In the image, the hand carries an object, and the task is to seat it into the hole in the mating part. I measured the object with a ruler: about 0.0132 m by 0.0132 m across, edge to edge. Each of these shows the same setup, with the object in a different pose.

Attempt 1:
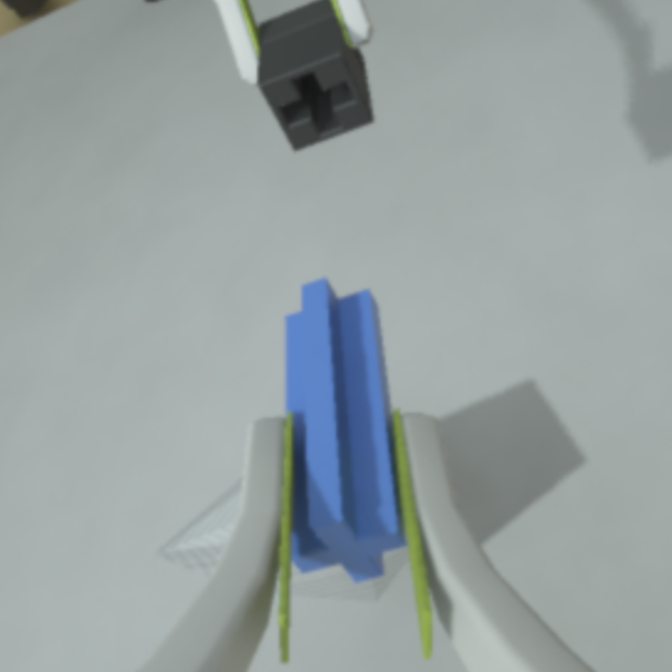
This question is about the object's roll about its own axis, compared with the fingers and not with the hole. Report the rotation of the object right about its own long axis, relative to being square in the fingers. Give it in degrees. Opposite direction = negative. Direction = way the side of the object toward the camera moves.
-22
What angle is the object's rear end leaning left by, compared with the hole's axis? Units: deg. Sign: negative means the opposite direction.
0
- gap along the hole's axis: 55 mm

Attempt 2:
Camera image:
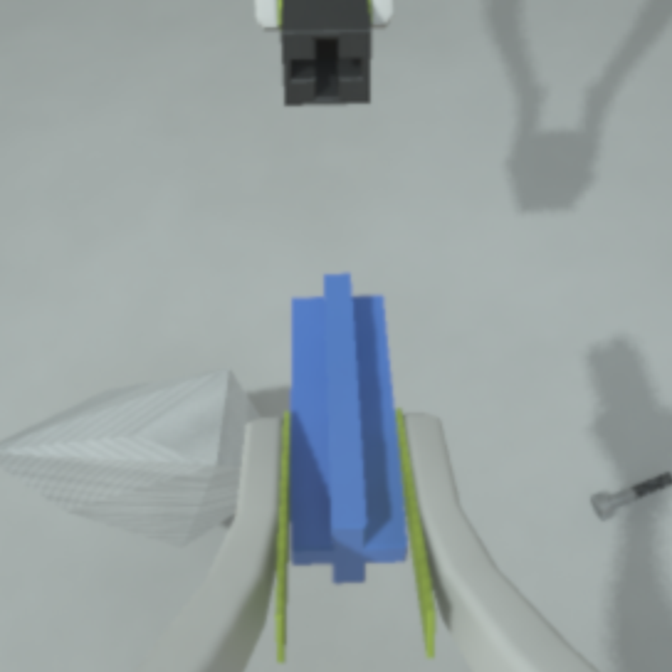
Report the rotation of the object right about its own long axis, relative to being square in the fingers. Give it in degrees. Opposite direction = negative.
0
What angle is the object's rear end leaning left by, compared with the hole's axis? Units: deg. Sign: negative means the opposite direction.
0
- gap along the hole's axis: 61 mm

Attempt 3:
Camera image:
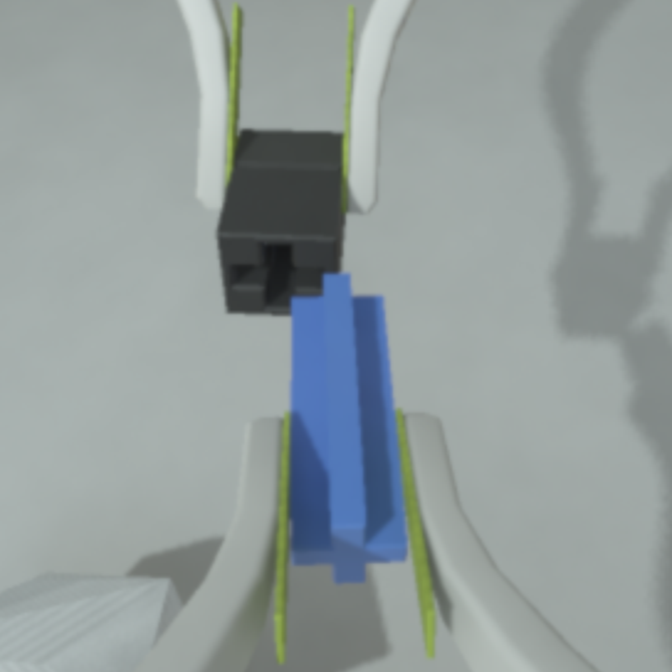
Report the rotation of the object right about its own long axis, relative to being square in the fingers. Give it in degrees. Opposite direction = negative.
0
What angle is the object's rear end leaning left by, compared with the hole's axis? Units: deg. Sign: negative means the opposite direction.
-6
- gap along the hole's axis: 4 mm

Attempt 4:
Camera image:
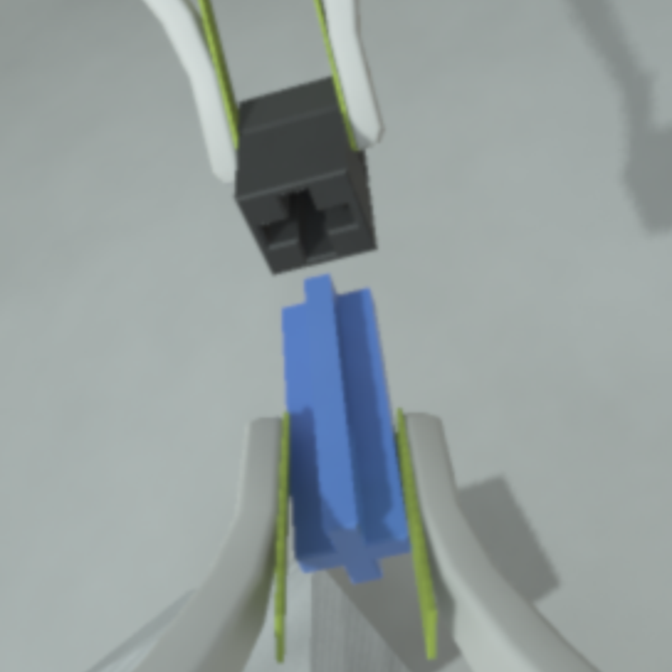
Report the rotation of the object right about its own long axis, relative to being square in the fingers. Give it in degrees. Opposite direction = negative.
-14
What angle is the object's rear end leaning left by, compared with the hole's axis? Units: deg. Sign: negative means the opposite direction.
-2
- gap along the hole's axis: 12 mm

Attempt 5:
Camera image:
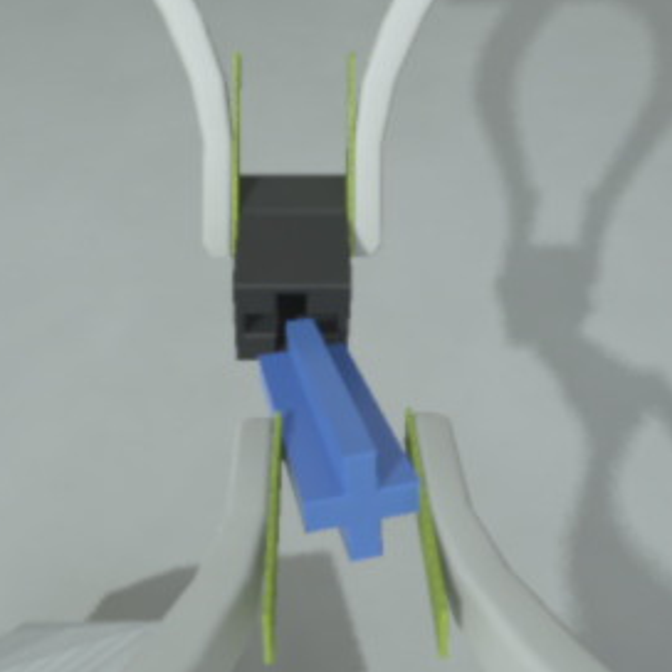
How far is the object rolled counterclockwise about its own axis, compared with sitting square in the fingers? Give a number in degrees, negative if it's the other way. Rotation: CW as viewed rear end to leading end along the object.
3
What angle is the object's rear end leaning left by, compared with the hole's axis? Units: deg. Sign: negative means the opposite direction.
-10
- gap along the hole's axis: 4 mm

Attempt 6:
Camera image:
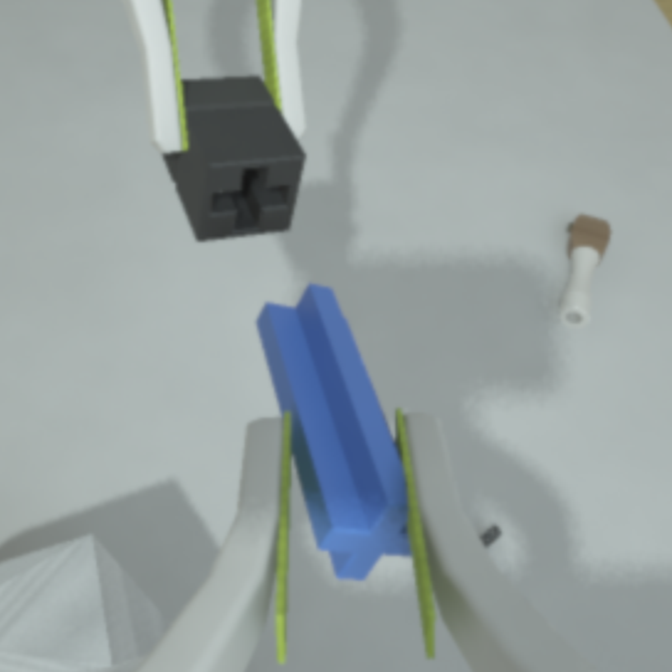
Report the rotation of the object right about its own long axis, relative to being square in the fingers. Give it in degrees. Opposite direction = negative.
27
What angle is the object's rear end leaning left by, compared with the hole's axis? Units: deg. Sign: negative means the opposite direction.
5
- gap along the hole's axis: 30 mm

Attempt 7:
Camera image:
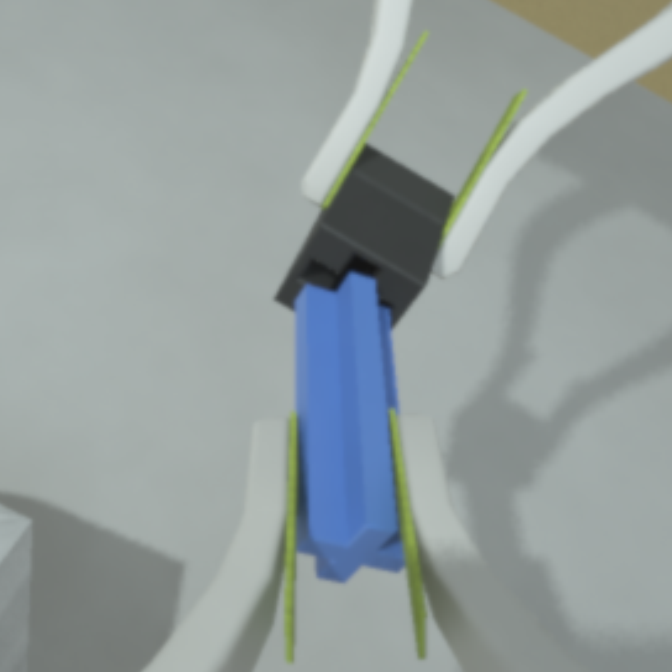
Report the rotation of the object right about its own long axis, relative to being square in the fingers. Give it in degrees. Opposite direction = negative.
26
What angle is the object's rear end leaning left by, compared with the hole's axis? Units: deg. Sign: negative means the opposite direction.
-19
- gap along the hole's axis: 2 mm
